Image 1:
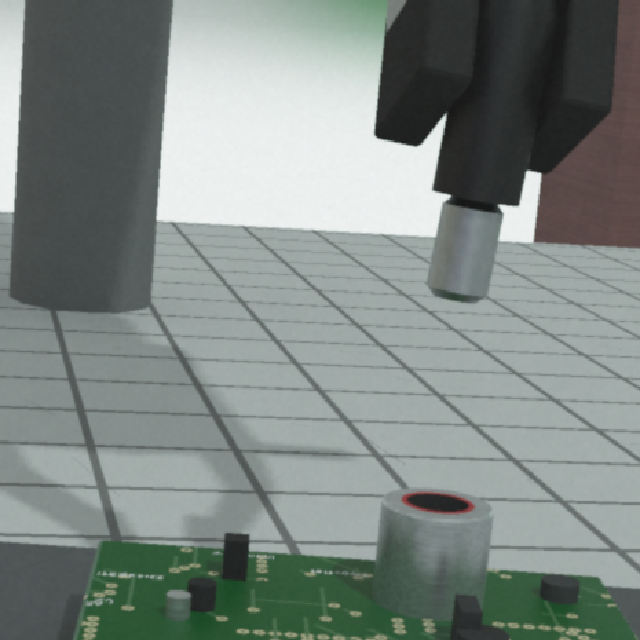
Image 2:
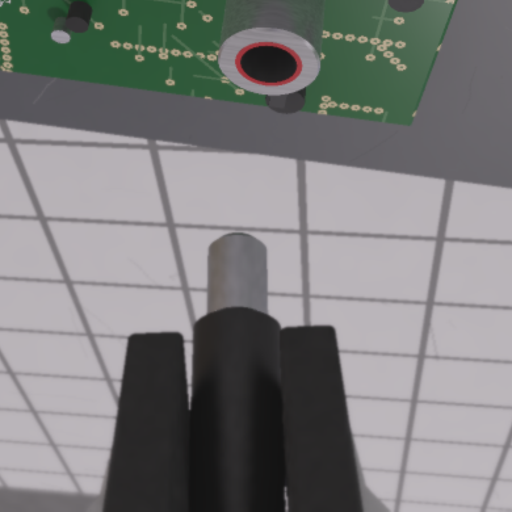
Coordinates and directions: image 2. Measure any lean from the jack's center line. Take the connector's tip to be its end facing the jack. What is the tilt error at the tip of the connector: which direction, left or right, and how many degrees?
Left, 6°
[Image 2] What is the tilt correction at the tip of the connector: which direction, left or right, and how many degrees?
Right, 6°
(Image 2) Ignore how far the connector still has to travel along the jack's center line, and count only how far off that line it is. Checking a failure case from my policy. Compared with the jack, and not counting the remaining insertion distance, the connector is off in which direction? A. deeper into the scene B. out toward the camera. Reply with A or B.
A
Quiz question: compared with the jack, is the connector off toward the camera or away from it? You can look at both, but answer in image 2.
Away from it
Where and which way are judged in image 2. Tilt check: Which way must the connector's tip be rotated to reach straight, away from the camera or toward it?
The tip must be rotated 2° toward the camera.
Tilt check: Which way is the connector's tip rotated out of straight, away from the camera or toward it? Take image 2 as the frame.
The tip is rotated 2° away from the camera.
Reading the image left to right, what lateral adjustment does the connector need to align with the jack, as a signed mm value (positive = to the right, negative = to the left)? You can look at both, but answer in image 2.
+1.5 mm
